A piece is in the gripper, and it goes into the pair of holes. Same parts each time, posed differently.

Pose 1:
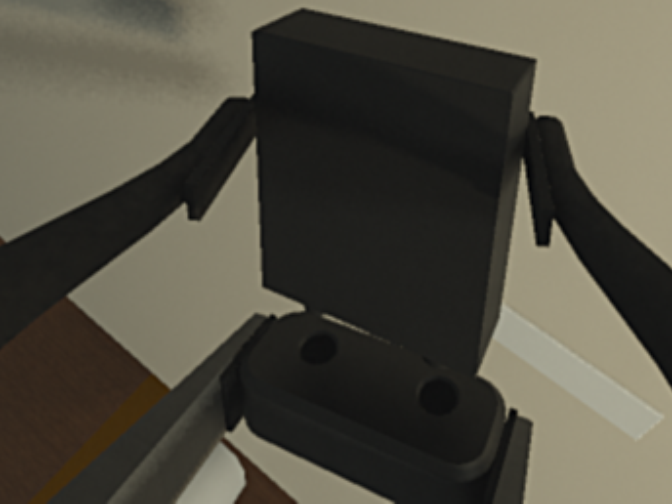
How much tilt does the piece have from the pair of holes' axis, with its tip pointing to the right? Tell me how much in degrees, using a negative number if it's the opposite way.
-2

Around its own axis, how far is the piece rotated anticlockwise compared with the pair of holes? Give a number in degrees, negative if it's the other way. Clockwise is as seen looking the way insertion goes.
-1

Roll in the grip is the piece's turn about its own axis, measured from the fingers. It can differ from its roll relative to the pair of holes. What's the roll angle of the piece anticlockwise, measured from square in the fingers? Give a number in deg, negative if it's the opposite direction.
-19
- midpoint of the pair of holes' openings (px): (376, 369)

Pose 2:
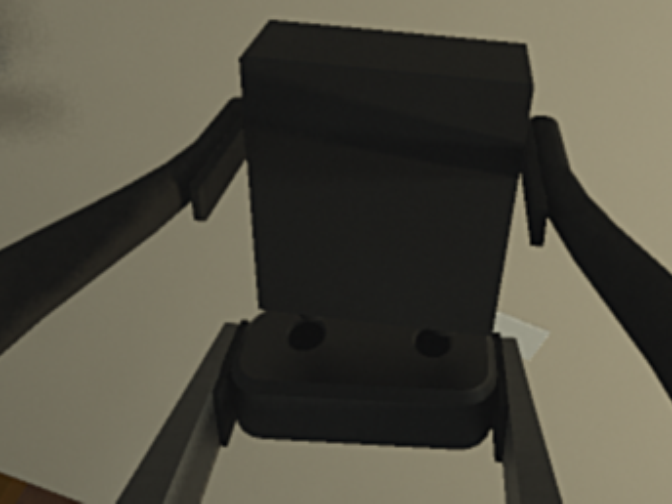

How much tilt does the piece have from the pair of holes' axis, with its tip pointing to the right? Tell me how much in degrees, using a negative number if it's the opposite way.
-2

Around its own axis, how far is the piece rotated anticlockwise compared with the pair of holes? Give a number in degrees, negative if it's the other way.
-2

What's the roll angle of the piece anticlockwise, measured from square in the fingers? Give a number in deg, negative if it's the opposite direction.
0
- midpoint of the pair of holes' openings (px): (369, 336)
